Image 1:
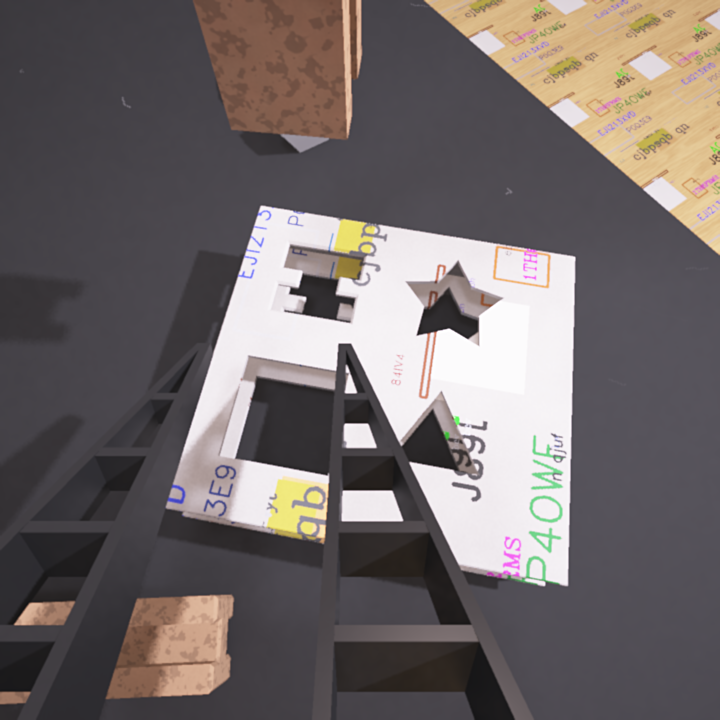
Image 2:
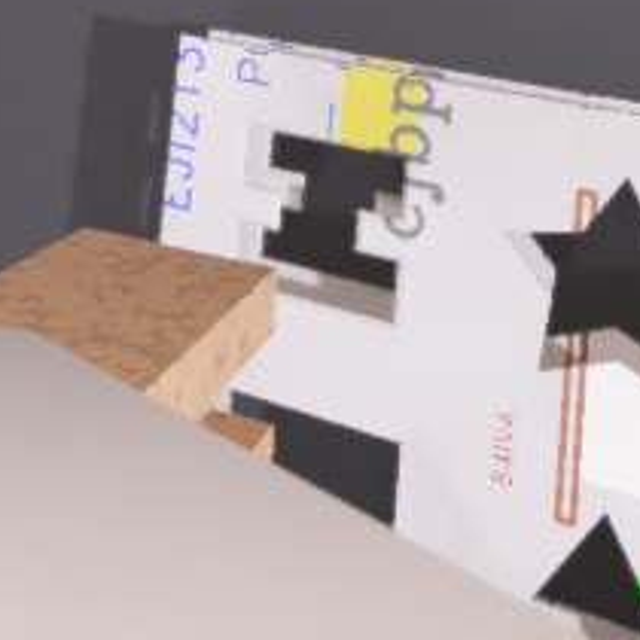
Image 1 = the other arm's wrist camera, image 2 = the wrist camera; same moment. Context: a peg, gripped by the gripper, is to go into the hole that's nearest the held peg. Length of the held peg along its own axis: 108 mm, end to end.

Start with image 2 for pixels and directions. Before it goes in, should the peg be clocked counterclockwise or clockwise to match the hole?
clockwise

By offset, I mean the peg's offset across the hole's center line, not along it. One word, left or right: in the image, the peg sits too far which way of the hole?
left
